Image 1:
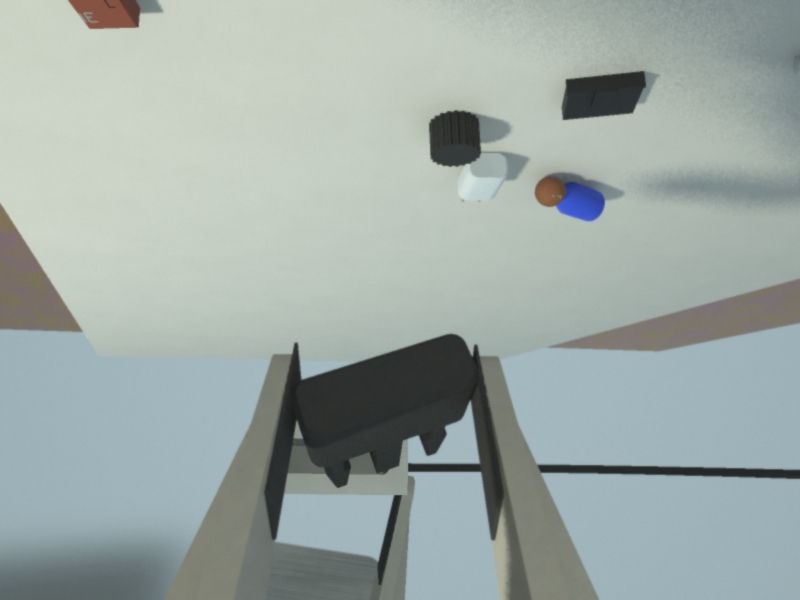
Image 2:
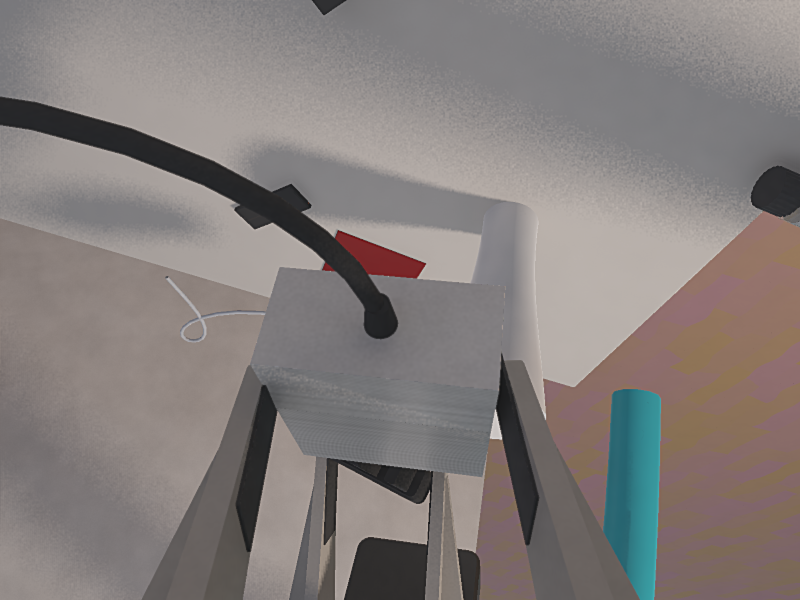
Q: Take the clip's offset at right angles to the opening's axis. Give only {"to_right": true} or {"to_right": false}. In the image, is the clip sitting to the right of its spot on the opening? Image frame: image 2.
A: {"to_right": false}
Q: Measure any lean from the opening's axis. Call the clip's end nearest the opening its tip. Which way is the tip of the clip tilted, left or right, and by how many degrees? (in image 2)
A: Left, 7.2 degrees
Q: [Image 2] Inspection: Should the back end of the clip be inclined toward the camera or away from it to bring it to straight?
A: The back end should be inclined 9.3° toward the camera.
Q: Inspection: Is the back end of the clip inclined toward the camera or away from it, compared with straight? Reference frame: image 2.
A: The back end is inclined 9.3° away from the camera.
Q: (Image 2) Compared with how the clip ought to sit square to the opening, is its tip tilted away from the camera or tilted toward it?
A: Toward it
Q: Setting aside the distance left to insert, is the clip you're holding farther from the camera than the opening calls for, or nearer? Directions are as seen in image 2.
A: Farther
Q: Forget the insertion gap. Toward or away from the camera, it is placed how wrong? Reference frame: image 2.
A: Too far away from the camera
